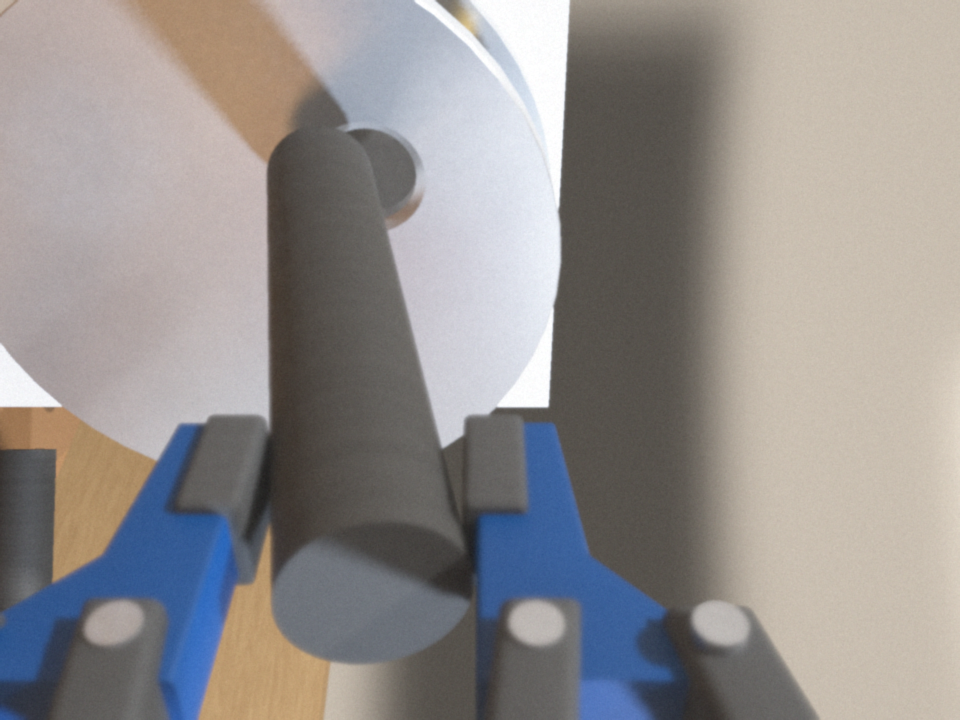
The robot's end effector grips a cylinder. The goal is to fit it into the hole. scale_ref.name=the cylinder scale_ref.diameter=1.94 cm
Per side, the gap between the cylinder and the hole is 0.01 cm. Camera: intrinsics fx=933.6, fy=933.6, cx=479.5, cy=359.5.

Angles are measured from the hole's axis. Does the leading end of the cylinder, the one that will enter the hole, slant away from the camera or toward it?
away

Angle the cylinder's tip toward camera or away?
toward

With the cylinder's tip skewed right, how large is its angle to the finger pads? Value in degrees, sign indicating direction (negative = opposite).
-11.0

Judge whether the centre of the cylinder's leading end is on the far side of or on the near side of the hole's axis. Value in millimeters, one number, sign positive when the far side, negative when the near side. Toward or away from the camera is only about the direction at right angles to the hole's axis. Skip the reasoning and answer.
-2.5

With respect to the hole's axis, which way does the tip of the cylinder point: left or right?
left
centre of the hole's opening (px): (366,179)
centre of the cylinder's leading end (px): (319,176)
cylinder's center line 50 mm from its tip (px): (337,311)
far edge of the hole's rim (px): (353,221)
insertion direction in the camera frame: [0.00, -0.57, 0.82]
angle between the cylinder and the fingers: 11.0 deg
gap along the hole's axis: 10.4 mm
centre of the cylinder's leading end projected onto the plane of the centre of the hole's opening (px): (327,154)
